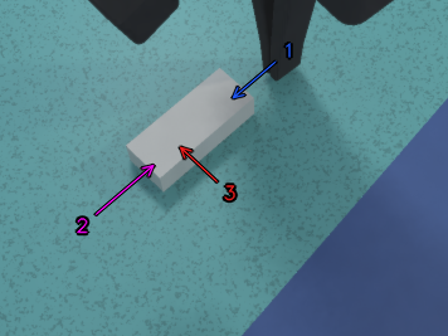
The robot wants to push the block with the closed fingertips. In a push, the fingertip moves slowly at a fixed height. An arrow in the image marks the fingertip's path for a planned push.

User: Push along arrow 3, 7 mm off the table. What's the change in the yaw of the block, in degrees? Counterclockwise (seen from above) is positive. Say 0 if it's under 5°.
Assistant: -20
